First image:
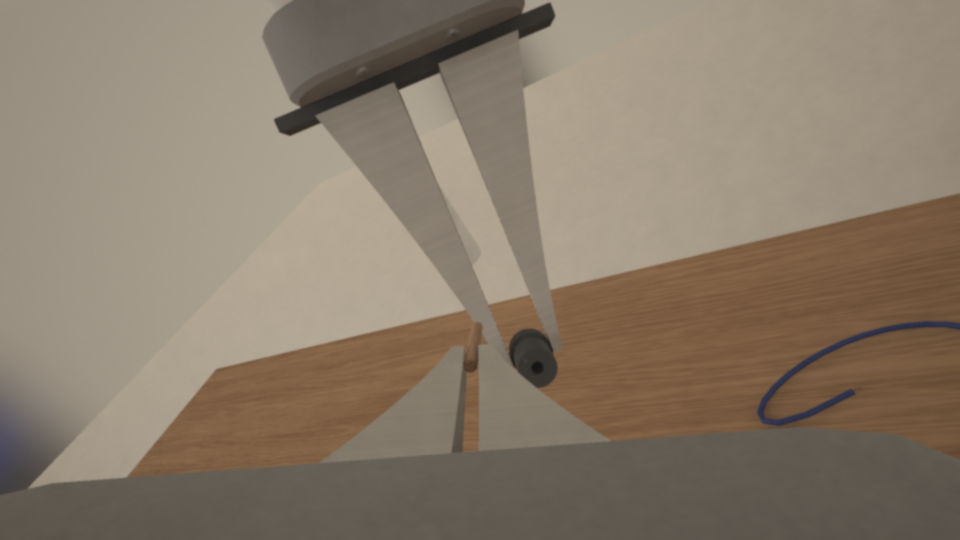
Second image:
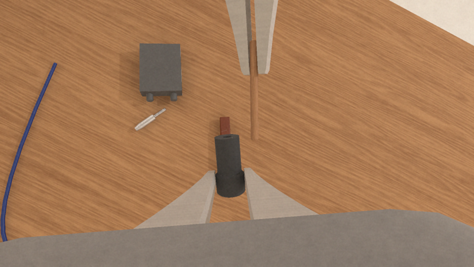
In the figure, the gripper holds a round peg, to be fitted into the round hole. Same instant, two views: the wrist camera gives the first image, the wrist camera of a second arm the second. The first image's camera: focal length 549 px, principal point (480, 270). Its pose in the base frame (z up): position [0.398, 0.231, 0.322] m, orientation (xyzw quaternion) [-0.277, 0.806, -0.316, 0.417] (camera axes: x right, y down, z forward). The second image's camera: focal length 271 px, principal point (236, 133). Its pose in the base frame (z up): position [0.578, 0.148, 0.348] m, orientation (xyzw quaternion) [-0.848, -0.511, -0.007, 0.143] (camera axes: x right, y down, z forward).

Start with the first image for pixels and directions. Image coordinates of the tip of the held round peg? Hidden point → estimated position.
(477, 327)

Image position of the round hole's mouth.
(537, 368)

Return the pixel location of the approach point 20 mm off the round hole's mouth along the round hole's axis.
(544, 382)

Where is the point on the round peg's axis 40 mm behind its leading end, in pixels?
(471, 357)

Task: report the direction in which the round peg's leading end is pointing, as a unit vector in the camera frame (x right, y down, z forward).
[0.04, -0.12, 0.99]

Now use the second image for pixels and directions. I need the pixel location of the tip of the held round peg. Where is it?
(254, 139)

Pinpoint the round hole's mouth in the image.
(226, 136)

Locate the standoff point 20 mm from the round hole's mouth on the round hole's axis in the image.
(224, 103)

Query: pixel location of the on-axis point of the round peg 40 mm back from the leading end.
(253, 59)

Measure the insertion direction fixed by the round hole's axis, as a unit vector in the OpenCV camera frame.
[0.07, 0.98, 0.19]

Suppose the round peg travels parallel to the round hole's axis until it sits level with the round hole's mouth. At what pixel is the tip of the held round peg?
(254, 143)

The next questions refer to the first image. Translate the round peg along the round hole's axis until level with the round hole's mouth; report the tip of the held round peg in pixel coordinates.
(477, 326)

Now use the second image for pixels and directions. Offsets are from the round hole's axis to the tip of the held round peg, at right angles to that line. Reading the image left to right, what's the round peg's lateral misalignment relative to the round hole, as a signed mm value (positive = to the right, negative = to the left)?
+15 mm

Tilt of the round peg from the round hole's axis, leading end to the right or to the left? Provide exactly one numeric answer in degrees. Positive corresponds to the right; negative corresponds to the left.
-3

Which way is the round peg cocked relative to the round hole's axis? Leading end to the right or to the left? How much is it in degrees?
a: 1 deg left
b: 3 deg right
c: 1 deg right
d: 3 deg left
d

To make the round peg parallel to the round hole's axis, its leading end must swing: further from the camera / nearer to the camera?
Further

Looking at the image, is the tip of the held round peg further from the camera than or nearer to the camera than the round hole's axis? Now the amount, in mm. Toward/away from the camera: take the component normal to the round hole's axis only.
Nearer, 23 mm

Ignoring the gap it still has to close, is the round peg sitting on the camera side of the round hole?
Yes

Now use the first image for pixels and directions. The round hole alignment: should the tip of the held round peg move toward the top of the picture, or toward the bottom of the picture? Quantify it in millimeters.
Down, 16 mm

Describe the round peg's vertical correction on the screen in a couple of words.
Move it down
